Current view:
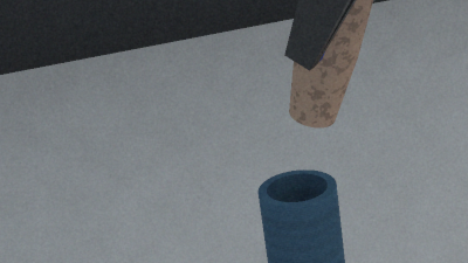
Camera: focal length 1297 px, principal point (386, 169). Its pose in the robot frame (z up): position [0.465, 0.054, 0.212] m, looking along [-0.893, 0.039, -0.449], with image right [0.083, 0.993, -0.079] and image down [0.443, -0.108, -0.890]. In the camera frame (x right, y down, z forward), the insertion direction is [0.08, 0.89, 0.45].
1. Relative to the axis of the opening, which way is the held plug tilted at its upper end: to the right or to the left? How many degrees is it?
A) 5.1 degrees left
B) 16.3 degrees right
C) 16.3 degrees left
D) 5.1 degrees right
B

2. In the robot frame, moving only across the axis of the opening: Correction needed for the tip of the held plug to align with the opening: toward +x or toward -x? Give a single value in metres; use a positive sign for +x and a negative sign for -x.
-0.0024

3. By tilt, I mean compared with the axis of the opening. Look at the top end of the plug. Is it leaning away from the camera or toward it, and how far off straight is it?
Toward the camera, 8.2 degrees

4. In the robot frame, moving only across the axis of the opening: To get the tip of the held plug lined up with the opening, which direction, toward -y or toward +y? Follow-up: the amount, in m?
0.0045 m -y

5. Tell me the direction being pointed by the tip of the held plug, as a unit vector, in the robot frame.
[-0.13, -0.28, -0.95]

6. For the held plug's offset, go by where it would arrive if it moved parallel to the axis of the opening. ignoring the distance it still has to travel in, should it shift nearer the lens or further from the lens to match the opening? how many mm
further from the lens, 2.5 mm

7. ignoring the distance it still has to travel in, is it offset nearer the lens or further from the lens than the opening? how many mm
nearer the lens, 2.5 mm

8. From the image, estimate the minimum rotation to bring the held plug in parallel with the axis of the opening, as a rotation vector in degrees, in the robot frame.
[17, -8, 0]

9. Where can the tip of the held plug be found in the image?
(312, 115)

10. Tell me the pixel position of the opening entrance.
(297, 187)

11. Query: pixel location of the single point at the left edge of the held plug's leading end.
(289, 112)

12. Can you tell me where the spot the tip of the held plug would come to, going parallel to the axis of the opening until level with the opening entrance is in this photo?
(321, 190)
